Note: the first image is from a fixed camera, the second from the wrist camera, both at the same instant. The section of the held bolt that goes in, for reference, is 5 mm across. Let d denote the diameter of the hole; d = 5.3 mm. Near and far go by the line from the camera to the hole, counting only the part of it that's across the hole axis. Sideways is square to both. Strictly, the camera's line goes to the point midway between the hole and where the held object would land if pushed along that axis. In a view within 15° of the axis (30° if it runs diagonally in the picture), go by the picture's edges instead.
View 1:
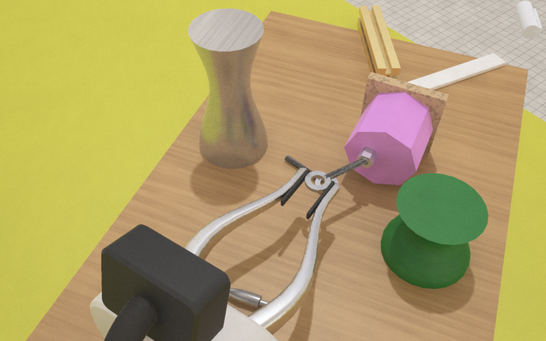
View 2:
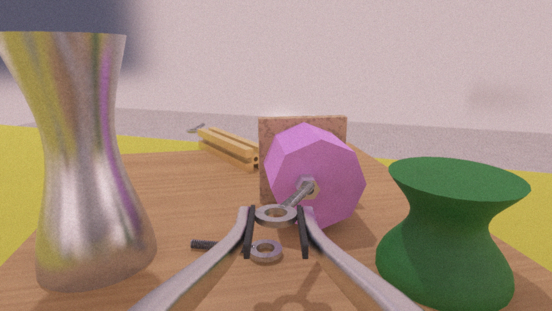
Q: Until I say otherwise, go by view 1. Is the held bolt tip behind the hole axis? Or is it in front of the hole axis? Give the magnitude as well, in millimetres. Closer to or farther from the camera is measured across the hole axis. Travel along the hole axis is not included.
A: in front, 3 mm

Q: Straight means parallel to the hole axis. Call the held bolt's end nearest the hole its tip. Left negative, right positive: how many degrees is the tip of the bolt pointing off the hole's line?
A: 32.8°

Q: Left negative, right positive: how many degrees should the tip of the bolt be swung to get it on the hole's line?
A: -32.8°
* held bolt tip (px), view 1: [365, 160]
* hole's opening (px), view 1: [364, 162]
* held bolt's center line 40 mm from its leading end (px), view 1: [317, 181]
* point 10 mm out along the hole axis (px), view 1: [359, 171]
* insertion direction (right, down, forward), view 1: [0.43, -0.67, 0.60]
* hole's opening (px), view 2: [308, 190]
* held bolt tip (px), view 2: [310, 185]
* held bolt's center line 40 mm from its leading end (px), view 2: [275, 215]
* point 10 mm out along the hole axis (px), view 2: [313, 198]
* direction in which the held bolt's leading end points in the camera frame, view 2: [0.44, -0.23, 0.87]
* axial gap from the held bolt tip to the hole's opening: 1 mm
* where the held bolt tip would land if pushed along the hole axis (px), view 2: [309, 184]
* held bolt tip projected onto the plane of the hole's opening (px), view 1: [365, 159]

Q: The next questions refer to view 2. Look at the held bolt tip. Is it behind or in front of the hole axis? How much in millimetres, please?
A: in front, 3 mm

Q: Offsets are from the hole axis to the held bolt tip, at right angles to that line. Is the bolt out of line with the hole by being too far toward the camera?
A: Yes
